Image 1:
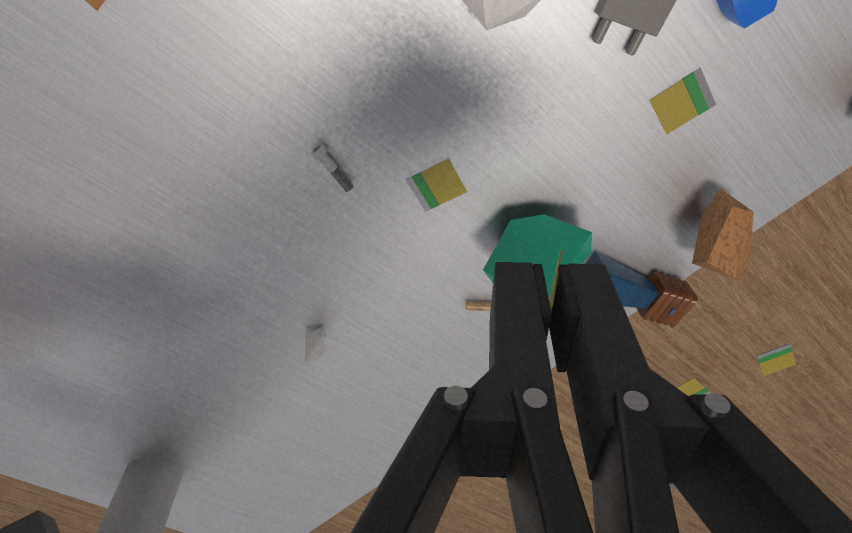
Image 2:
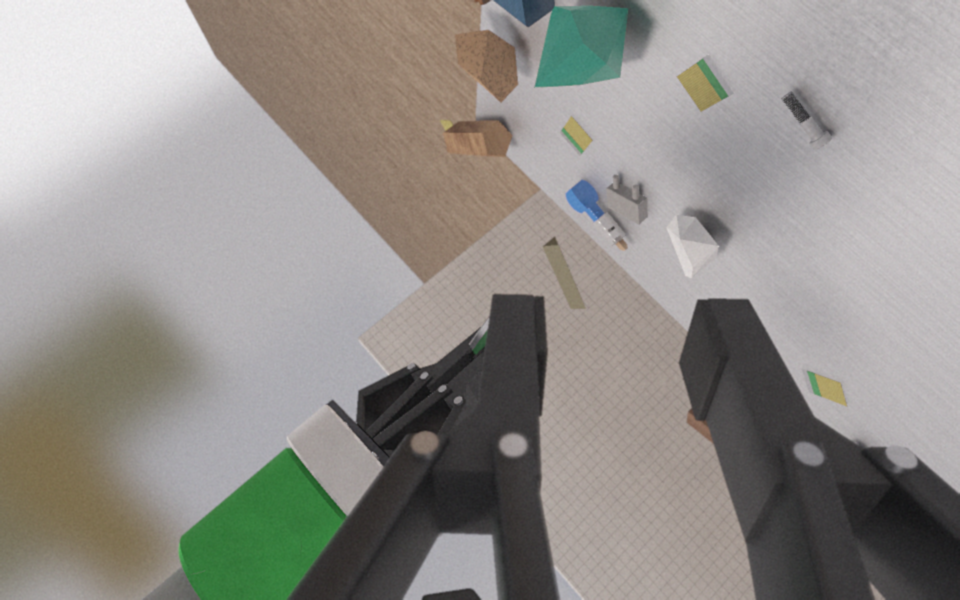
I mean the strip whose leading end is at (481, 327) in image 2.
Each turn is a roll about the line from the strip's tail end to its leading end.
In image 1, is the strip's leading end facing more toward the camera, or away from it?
Away
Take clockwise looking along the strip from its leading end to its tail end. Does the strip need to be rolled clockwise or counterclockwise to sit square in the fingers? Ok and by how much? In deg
15° clockwise
